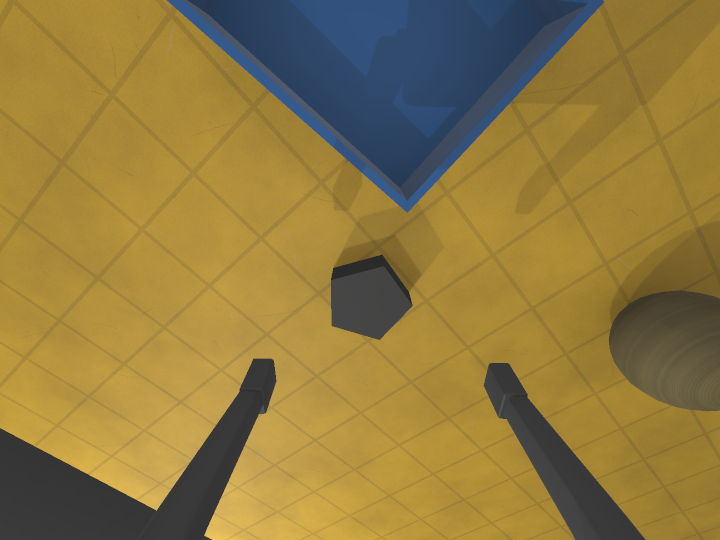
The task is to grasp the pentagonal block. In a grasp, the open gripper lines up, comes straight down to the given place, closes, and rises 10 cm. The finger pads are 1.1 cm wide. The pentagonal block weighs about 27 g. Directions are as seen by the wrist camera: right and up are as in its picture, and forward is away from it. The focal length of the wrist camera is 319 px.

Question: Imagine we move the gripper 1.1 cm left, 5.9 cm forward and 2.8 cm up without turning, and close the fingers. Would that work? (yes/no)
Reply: yes

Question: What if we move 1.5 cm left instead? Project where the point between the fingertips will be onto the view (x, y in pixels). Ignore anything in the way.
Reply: (346, 372)

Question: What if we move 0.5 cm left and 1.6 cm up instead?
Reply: (369, 336)
